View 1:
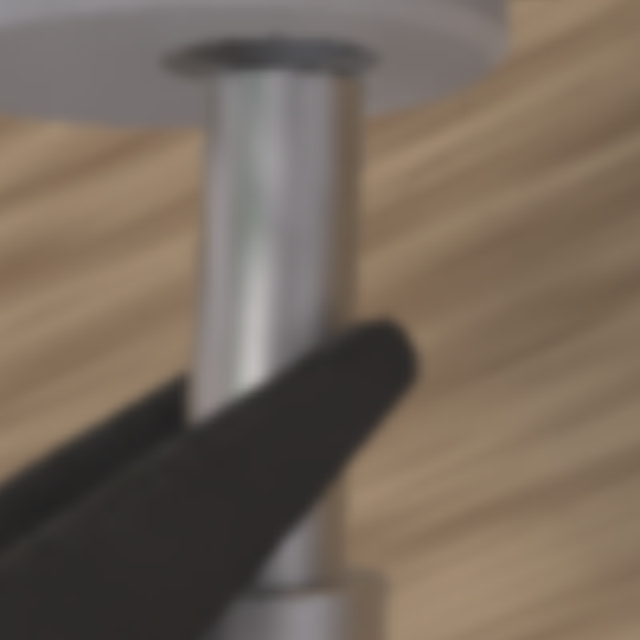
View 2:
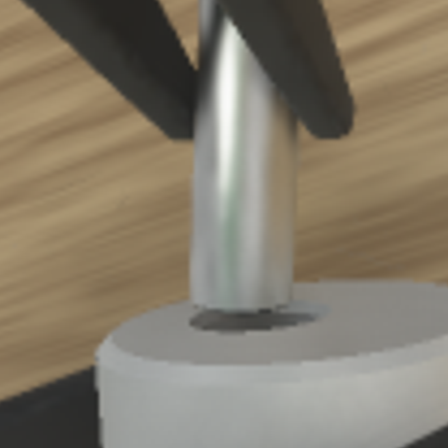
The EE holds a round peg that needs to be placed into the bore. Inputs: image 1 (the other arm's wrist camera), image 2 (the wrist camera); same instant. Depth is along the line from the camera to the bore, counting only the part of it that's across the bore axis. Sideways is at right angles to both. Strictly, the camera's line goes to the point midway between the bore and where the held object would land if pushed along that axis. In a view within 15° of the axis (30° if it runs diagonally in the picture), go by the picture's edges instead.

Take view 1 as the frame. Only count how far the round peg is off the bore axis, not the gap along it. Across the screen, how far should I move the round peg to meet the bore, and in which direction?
1 mm to the left
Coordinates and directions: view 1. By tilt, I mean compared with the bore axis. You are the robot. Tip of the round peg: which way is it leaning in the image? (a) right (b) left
a
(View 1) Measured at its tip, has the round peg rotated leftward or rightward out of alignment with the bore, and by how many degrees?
Rightward, 3°
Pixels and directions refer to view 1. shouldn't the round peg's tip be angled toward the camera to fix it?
no
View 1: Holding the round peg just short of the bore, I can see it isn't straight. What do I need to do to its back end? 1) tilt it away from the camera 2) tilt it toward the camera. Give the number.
2
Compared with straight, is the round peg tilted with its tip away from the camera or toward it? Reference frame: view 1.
It's tilted with its tip toward the camera.
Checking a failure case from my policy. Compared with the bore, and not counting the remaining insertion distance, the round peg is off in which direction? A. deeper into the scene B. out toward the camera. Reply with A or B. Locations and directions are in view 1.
B
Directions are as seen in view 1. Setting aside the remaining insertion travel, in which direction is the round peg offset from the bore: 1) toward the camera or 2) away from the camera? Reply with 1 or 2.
1
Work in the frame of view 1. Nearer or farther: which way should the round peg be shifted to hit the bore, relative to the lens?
Farther
